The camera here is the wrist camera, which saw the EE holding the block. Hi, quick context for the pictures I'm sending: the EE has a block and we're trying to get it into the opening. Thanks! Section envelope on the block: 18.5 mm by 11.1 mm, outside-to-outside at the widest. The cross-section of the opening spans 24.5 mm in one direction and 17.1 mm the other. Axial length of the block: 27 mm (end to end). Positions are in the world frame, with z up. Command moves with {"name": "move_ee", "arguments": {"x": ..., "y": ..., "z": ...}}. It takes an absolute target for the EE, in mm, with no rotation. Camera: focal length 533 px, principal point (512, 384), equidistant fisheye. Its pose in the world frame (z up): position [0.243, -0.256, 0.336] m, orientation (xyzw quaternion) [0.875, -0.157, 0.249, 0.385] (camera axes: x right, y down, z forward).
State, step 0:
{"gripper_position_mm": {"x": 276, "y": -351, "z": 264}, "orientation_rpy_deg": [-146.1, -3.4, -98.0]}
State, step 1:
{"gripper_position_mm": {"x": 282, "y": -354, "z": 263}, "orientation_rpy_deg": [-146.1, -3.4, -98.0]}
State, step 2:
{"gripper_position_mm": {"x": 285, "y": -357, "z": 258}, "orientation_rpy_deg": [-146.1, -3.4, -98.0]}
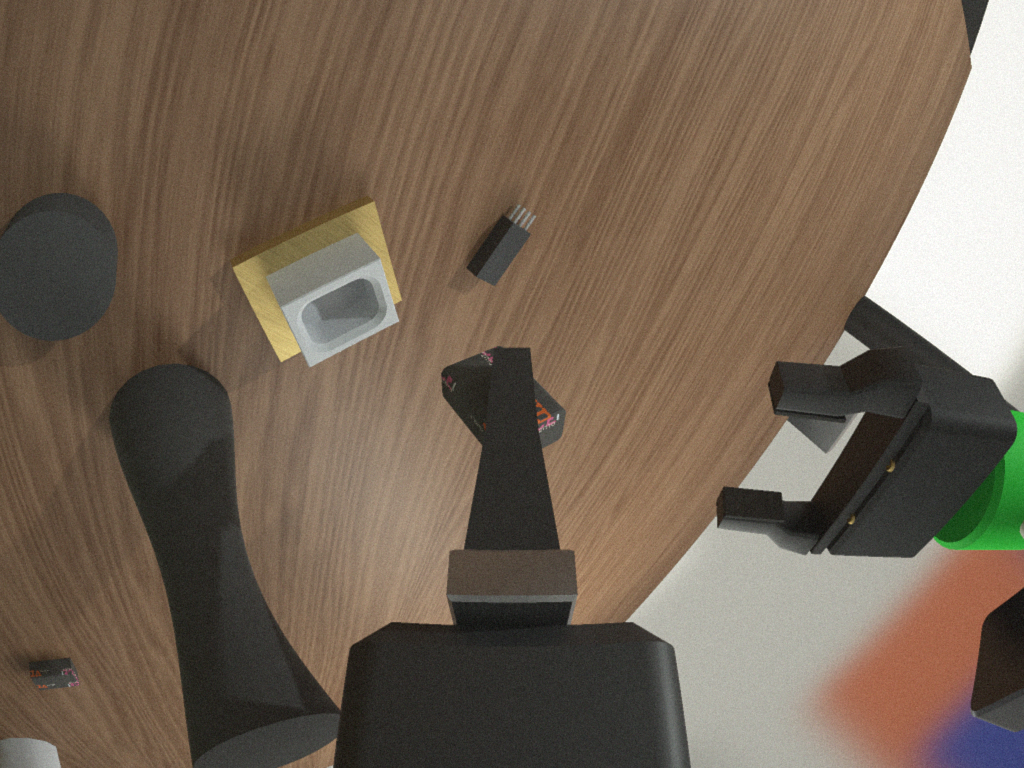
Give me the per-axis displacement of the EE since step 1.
{"x": 3, "y": -3, "z": -5}

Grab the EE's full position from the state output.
{"x": 285, "y": -357, "z": 258}

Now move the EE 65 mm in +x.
{"name": "move_ee", "arguments": {"x": 350, "y": -357, "z": 258}}
